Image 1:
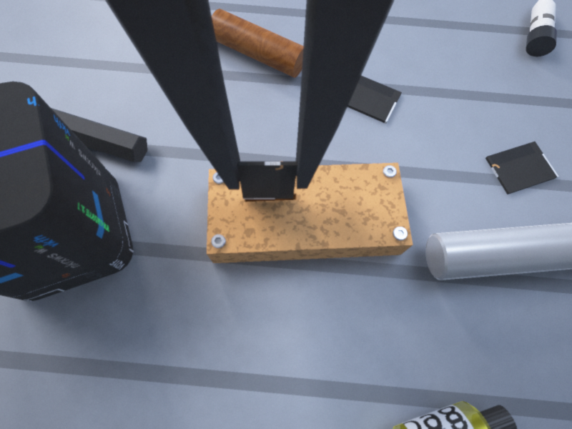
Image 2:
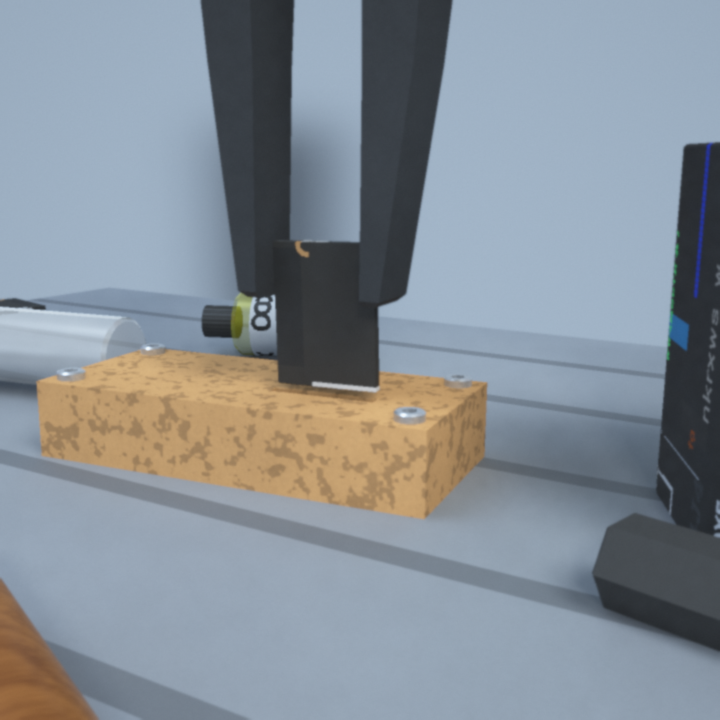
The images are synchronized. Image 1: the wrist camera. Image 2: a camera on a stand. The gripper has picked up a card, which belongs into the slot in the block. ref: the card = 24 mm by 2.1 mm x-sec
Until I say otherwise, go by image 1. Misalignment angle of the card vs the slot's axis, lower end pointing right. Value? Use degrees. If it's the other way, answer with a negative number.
-1
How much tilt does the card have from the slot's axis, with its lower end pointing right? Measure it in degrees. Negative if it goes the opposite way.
-1
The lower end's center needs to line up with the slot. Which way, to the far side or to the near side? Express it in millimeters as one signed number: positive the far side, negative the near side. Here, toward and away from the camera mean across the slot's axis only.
+0.4
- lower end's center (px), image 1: (268,197)
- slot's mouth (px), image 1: (270,197)
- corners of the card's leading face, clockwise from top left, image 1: (242,195), (292,195), (293,199), (242,199)
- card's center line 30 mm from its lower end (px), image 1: (267,165)
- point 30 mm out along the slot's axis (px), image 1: (269,168)
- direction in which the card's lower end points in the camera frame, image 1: [-0.04, 0.38, 0.92]
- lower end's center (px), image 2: (328,386)
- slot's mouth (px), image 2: (322,394)
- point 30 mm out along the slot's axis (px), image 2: (322,258)
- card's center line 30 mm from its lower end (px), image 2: (324,250)
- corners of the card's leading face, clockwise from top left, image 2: (278,383), (282,381), (379,390), (375,392)
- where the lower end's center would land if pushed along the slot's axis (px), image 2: (328,394)
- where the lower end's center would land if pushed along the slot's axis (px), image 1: (268,198)
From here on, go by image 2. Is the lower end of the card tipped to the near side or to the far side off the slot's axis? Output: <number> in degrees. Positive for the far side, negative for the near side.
+1
